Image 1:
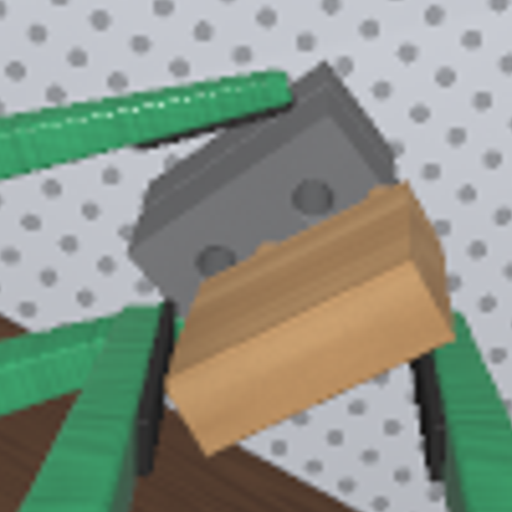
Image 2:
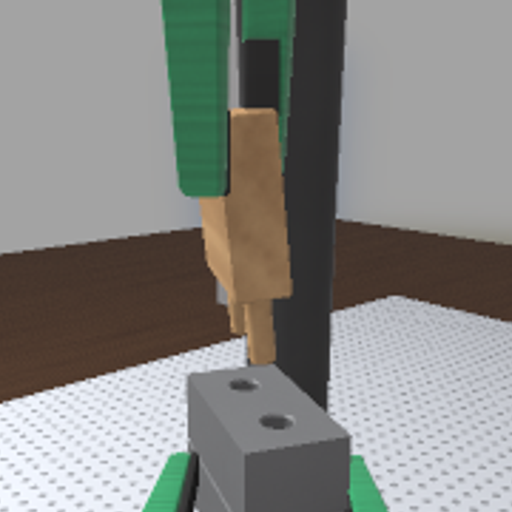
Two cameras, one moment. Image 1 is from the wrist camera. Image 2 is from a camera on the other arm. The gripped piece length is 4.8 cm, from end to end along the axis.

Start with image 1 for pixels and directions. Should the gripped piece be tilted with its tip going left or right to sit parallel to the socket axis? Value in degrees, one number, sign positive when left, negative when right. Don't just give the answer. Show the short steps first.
Tip at (326, 229)
30 mm back along its center line: (314, 303)
If it were straight, that would be at (329, 322)
The difference has a component of 15.5 px left
At about 7.7 px/mm, that's 15.5 / 7.7 = 2.0 mm
Its tail end leans asin(2.0 / 30) = 4° that way, so its tip points right
Answer: 4
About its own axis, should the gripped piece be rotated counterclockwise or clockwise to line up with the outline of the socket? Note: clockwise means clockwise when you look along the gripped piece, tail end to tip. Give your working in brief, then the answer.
Across its tip, its midline runs from (256, 264) to (397, 194)
Matched to the socket, that would run from (261, 272) to (392, 185)
So it's rolled about 7° clockwise
Answer: Counterclockwise
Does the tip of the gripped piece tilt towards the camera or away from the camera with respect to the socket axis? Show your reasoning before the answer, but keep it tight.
Tip at (326, 229)
30 mm back along its center line: (314, 303)
If it were straight, that would be at (329, 322)
The difference has a component of 18.1 px towards the camera
At about 6.88 px/mm, that's 18.1 / 6.88 = 2.6 mm
Its tail end leans asin(2.6 / 30) = 5° that way, so its tip points away from the camera
Answer: Away
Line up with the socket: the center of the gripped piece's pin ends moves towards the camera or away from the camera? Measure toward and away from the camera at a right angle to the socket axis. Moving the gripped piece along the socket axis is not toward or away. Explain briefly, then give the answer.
Image 1: tip at (326, 229), socket at (264, 234)
Image 2: tip at (252, 345), socket at (260, 401)
Let g be the gap along the axis, d the offset away from image 1's camera, and s the offset to the right in image 1
s ≈ 9.6 mm
In image 1 it looks -1.4 mm out along the axis: 0.41 g + 0.91 d - 0.05 s = -1.4
In image 2 it looks 12.0 mm out along the axis: 0.92 g - 0.12 d + 0.38 s = 12.0
Solving: g = 8.4 mm, d = -4.8 mm
Answer: Away
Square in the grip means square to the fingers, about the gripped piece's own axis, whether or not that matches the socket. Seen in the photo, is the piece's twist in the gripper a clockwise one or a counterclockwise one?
It's a counterclockwise twist.
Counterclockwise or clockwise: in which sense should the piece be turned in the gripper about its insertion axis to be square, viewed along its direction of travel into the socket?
Clockwise
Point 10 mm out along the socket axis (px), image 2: (260, 355)
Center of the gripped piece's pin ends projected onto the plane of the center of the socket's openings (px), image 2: (252, 382)
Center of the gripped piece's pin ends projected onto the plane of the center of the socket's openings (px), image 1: (325, 208)
